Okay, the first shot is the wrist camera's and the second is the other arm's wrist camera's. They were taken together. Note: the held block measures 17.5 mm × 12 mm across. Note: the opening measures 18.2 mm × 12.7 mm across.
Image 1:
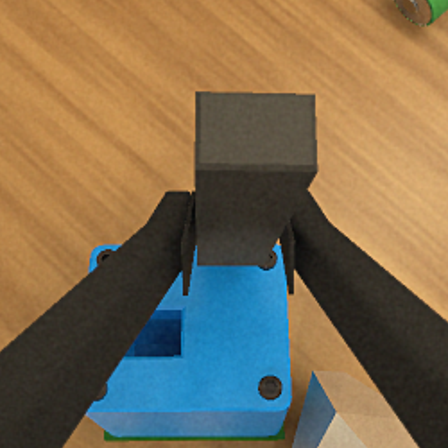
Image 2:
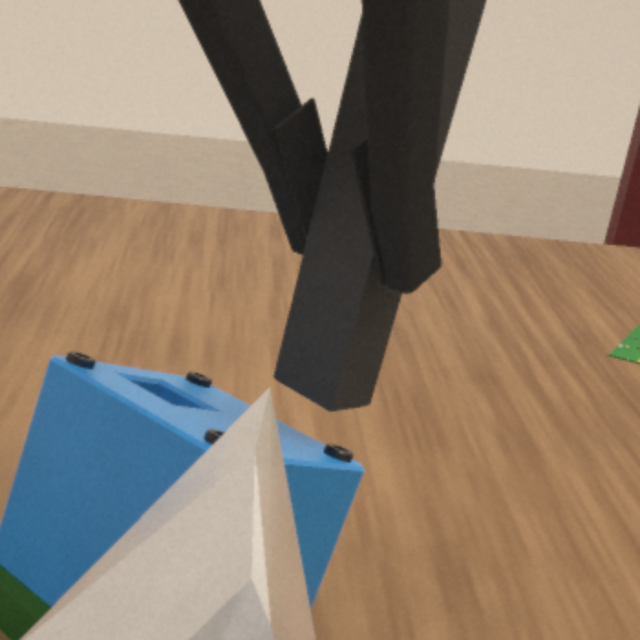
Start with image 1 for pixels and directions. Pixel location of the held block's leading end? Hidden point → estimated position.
(229, 244)

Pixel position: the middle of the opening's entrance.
(147, 331)

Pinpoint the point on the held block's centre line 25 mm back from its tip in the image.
(234, 223)

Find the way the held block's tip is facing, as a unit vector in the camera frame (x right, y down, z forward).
[-0.05, 0.27, 0.96]

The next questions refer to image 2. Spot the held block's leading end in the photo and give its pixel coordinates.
(320, 393)

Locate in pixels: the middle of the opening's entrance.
(167, 391)

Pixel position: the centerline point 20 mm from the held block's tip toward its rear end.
(344, 303)

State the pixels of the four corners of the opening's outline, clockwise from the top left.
(120, 374), (162, 380), (216, 409), (173, 403)

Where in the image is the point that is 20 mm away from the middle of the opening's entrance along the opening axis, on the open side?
(197, 301)

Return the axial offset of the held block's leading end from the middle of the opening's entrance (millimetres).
10

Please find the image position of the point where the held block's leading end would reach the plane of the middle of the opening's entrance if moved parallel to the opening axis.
(304, 438)

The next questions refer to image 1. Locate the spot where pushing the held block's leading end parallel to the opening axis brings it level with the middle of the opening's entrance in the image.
(230, 259)

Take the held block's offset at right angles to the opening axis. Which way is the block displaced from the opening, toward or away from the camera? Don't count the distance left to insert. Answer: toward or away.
away

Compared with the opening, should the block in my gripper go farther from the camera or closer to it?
It should go closer to the camera.

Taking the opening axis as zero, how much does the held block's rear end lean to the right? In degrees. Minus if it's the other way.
+1

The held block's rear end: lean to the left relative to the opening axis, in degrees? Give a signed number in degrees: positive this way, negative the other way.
-1

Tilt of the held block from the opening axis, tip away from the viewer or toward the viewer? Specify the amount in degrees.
13° away
